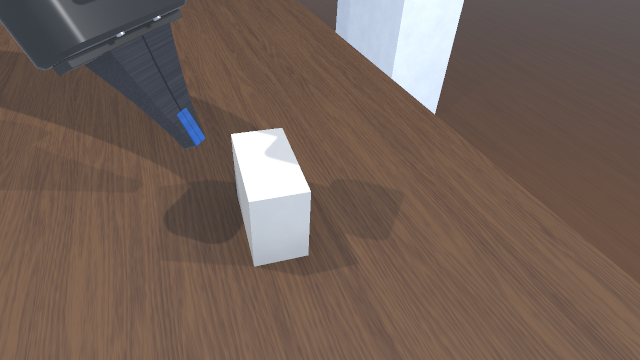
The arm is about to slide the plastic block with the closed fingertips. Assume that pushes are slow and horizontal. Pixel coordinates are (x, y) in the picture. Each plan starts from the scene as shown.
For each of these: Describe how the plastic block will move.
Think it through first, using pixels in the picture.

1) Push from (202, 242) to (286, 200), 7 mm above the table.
Center of mass: (268, 193)
Looking along the push, its line passes 7 mm left of the center of mass.
Pushing on the left turns it clockwise.
Answer: It slides, and turns clockwise by about 40° (seen from above).

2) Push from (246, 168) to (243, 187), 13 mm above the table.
Center of mass: (268, 193)
Looking along the push, its line passes 21 mm right of the center of mass.
Pushing on the right turns it counterclockwise.
Answer: It slides, and turns counterclockwise by about 10° (seen from above).

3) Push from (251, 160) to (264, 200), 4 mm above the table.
Center of mass: (268, 193)
The line of the push goes through the center of mass.
That leaves almost no lever to turn it.
Answer: It slides along with almost no turn.
